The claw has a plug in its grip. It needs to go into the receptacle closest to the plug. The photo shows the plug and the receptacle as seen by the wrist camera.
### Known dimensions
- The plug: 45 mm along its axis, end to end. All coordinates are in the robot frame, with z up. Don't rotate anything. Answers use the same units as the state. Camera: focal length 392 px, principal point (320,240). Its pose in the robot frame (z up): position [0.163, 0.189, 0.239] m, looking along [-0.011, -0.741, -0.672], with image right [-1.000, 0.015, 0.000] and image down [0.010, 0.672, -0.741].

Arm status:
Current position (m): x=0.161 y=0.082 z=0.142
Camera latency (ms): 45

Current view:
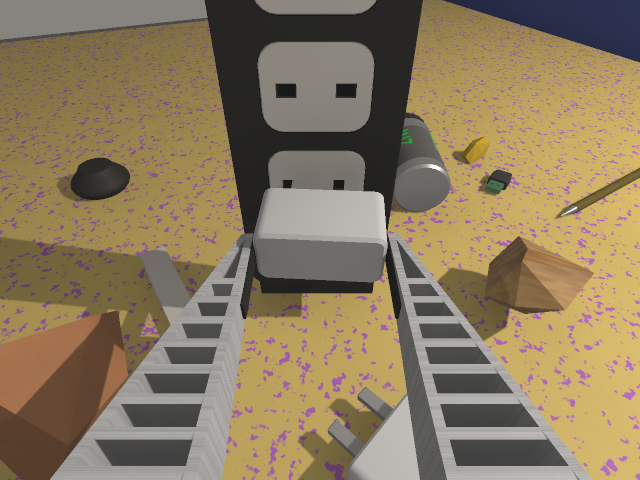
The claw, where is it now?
x=0.161 y=0.082 z=0.142
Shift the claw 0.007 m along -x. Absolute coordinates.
x=0.154 y=0.082 z=0.142
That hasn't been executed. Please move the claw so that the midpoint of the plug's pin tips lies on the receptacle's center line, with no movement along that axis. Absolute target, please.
x=0.165 y=0.082 z=0.140
